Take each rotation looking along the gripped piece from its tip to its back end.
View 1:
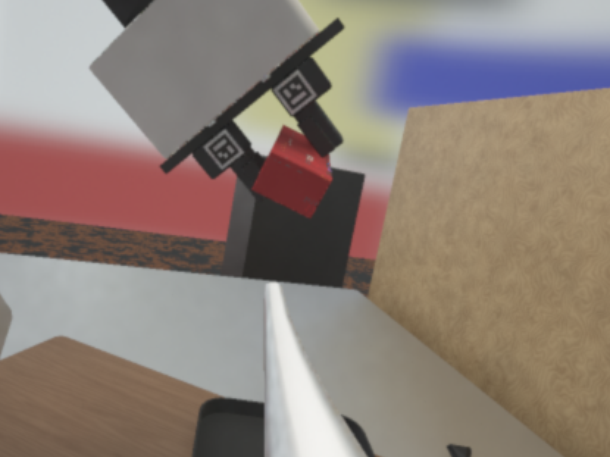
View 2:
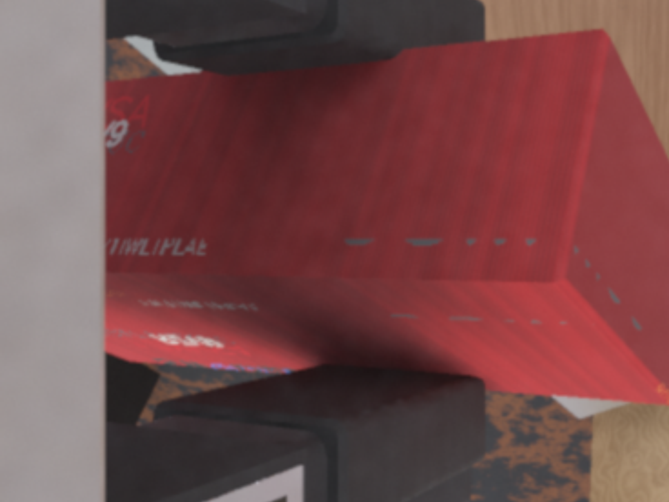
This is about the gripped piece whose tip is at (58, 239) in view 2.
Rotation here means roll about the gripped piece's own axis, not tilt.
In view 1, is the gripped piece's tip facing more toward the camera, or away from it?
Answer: toward
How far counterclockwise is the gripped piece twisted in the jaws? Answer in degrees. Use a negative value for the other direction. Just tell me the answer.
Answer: 26
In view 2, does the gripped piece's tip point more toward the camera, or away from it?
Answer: away
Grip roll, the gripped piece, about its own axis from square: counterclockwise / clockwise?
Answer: counterclockwise
